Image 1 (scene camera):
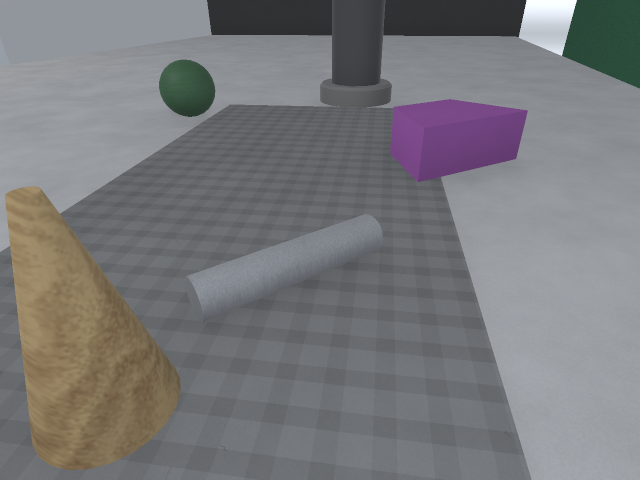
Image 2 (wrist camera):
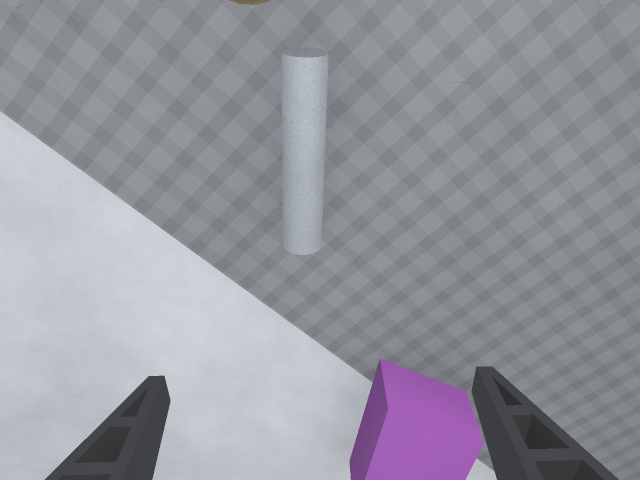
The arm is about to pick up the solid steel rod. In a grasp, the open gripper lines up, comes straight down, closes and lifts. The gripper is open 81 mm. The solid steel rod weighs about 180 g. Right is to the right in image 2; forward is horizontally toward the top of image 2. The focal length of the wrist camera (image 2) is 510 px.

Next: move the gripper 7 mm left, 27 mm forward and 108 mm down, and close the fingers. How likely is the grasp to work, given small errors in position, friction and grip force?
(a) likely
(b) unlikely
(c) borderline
c

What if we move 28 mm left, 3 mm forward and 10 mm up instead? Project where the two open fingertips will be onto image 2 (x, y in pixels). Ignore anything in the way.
[39, 414] and [373, 404]

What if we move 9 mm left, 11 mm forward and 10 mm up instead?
[110, 390] and [453, 380]

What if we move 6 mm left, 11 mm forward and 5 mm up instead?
[132, 373] and [464, 364]

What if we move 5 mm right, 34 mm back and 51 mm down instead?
[226, 347] and [436, 341]
